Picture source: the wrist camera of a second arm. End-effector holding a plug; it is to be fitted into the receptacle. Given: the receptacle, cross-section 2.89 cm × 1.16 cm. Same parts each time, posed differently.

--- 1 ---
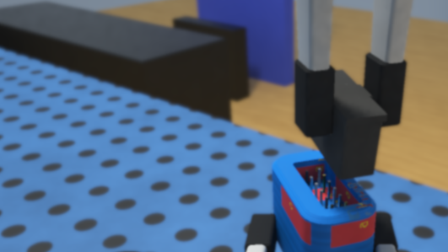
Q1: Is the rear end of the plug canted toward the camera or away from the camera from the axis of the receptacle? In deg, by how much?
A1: Toward, 6 degrees

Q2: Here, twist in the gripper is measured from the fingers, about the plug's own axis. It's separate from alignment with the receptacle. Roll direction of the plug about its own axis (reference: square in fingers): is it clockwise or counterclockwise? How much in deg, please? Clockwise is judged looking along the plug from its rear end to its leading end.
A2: 0 degrees

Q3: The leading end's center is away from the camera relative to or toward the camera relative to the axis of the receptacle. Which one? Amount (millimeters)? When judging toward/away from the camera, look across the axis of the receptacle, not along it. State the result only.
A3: Away, 5.0 mm
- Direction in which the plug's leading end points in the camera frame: [-0.07, 0.84, 0.53]

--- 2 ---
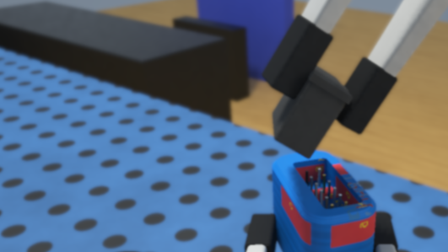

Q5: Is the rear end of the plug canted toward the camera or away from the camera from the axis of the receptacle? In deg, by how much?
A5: Away, 11 degrees

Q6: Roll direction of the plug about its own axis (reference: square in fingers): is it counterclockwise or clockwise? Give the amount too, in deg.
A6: Clockwise, 17 degrees

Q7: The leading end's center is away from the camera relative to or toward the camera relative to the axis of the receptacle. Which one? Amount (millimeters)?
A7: Toward, 0.2 mm
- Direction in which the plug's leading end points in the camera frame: [-0.53, 0.82, 0.21]

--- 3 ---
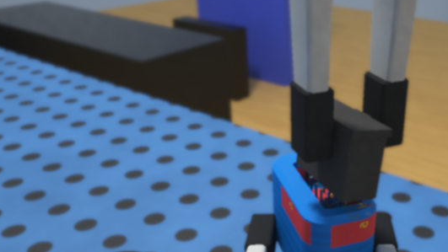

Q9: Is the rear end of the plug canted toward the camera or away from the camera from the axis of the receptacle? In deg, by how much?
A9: Away, 7 degrees

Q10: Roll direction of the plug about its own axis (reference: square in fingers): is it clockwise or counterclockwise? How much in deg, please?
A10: Counterclockwise, 3 degrees

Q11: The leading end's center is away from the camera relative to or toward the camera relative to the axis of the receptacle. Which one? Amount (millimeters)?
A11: Toward, 5.8 mm
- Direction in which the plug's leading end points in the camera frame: [-0.12, 0.93, 0.34]

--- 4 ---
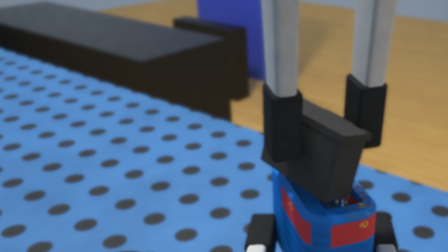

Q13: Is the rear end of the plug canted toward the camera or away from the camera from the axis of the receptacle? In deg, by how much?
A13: Away, 5 degrees

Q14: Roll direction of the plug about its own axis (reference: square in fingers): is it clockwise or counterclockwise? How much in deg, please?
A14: Counterclockwise, 23 degrees

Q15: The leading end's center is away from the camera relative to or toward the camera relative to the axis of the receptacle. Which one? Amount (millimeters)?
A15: Toward, 2.2 mm
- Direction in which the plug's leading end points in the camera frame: [-0.23, 0.91, 0.35]

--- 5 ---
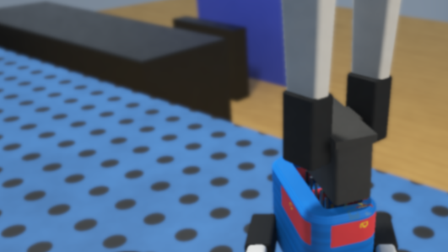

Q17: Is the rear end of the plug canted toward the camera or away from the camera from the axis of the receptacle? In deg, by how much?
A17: Toward, 3 degrees

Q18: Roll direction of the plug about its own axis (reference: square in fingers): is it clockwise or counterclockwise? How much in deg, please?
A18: Clockwise, 25 degrees

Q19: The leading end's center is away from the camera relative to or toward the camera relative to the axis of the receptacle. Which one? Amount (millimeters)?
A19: Toward, 1.5 mm
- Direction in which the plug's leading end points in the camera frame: [0.01, 0.88, 0.48]
